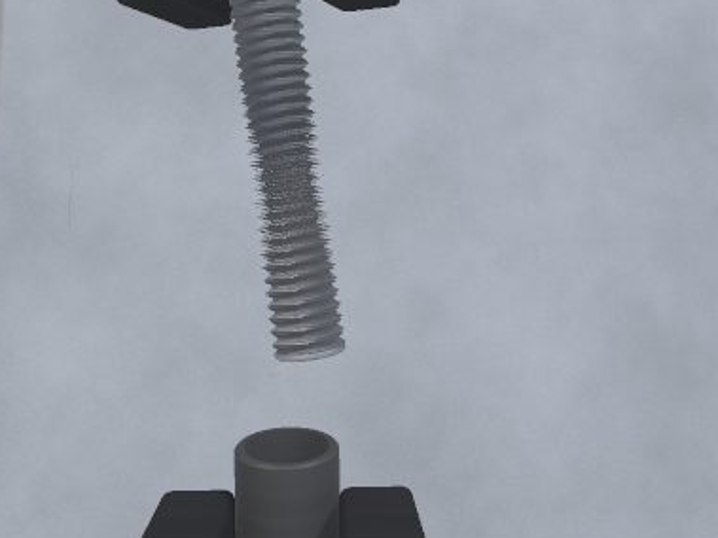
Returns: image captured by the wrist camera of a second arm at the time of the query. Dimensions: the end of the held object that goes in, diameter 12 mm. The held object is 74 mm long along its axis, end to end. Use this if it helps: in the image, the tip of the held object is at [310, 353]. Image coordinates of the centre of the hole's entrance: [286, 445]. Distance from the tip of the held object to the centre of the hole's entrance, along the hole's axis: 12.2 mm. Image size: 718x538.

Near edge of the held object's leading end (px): [310, 361]
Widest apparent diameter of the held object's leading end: 72 px
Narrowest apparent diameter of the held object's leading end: 15 px
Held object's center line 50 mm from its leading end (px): [270, 46]
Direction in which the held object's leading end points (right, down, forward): [0.13, 0.99, -0.05]
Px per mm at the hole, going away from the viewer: 2.5
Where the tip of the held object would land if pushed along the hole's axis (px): [311, 429]

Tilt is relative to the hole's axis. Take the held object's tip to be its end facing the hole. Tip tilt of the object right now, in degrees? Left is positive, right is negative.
-7°

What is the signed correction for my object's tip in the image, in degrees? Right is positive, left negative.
-7°

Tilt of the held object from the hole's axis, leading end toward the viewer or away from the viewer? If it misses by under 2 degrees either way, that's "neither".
Toward

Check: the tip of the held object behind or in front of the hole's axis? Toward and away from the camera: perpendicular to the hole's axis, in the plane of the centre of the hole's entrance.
Behind

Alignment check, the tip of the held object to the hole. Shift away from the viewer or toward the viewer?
Toward
